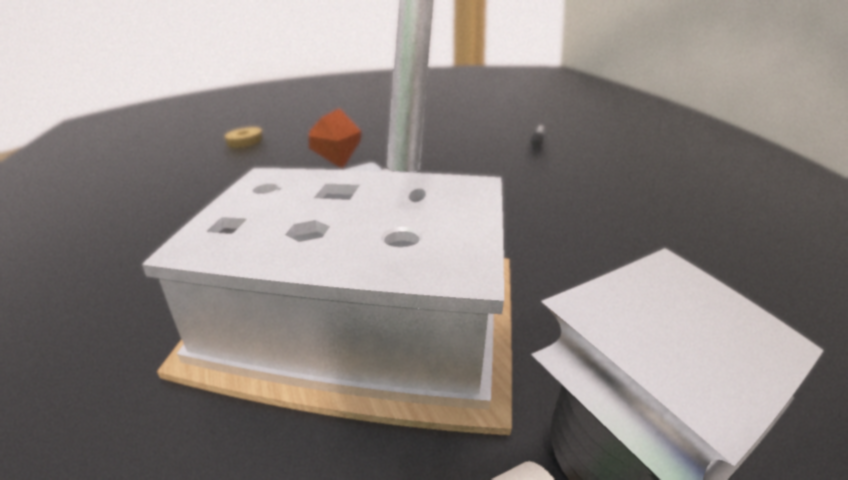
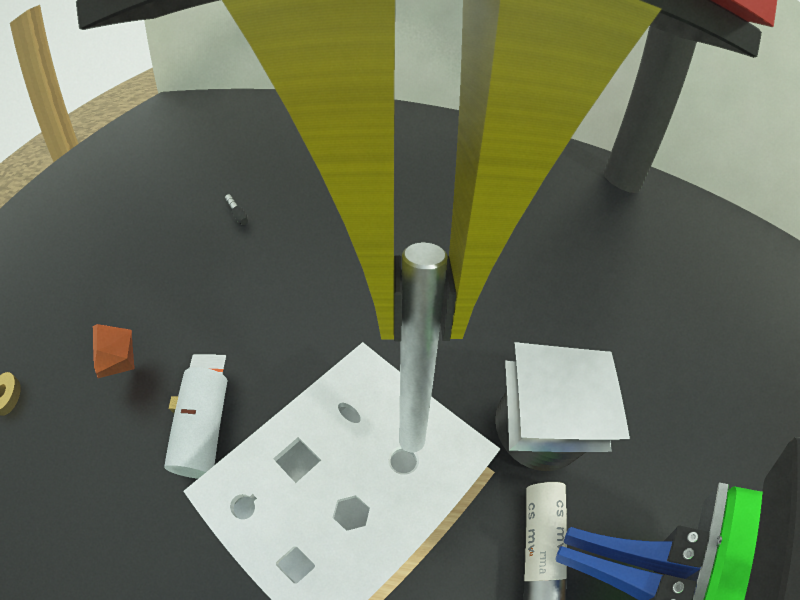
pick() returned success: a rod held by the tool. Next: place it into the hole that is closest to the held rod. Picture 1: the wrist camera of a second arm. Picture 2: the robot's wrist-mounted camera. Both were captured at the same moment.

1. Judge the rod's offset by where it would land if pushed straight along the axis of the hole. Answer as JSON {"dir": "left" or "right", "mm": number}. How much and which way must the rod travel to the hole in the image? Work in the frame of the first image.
{"dir": "left", "mm": 1.0}

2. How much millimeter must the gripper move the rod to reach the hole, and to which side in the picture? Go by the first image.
1.0 mm to the left

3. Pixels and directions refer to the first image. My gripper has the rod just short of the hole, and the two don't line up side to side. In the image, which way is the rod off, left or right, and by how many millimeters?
Right, 1.0 mm

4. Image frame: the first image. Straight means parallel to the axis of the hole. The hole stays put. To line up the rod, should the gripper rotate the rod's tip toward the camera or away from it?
Rotate the tip 6° away from the camera.

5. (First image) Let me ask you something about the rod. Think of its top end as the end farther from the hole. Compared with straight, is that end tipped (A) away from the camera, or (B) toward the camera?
A

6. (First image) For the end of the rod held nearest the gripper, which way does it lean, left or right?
right

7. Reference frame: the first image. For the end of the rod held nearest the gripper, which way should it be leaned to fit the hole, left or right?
left

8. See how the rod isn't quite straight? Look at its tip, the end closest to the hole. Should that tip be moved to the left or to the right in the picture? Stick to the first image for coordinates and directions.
Right

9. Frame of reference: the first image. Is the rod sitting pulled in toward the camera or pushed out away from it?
Pulled in toward the camera, 1.2 mm.
